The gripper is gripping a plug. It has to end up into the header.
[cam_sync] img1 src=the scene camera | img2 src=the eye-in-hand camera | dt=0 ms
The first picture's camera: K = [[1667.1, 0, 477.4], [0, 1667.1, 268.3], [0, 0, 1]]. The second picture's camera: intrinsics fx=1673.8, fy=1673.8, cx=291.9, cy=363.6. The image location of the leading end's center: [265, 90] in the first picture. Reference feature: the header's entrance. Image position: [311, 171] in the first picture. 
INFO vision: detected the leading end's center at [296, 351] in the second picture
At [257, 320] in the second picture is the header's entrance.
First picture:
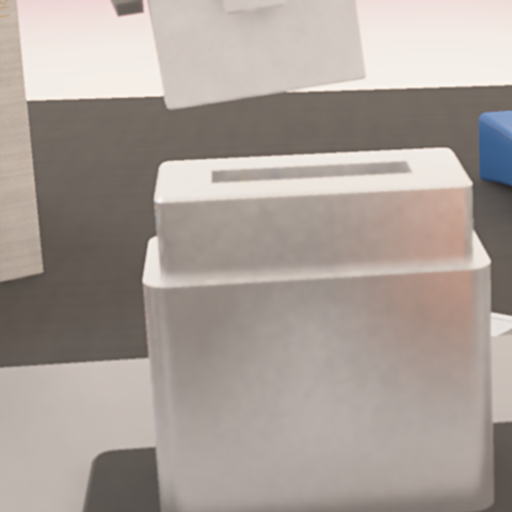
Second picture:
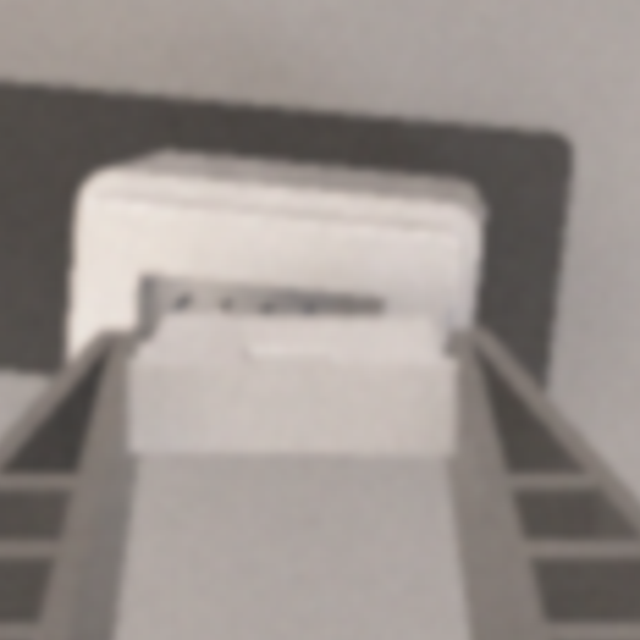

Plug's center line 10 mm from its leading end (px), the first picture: [252, 8]
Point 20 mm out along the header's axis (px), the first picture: [303, 8]
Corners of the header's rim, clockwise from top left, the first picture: [211, 170], [406, 160], [413, 173], [210, 183]
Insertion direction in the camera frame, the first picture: [0.02, 0.96, 0.29]
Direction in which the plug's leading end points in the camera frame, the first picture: [0.12, 0.95, 0.29]
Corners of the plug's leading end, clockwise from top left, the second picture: [165, 314], [428, 316], [427, 388], [166, 386]
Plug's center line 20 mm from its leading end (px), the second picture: [292, 400]
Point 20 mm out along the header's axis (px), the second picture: [226, 357]
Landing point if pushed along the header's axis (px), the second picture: [308, 332]
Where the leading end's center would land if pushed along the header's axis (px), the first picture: [269, 172]

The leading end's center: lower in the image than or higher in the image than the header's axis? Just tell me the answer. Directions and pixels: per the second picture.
Lower

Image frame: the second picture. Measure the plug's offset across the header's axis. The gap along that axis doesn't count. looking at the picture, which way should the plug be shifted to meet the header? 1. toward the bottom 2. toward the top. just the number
2

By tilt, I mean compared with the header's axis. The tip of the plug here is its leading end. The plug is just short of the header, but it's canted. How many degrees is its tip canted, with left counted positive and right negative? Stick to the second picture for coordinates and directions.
+6°

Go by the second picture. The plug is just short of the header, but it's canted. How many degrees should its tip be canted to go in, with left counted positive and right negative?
-6°

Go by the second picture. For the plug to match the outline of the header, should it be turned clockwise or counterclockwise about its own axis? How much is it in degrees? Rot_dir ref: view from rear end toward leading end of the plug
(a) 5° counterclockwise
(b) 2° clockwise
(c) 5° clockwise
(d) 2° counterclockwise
c

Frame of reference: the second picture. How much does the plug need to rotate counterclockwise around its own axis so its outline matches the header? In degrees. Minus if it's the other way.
-5

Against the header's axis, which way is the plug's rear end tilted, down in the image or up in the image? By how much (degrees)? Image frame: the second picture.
Down, 1°

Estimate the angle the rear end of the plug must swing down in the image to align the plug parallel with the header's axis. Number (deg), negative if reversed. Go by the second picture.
-1
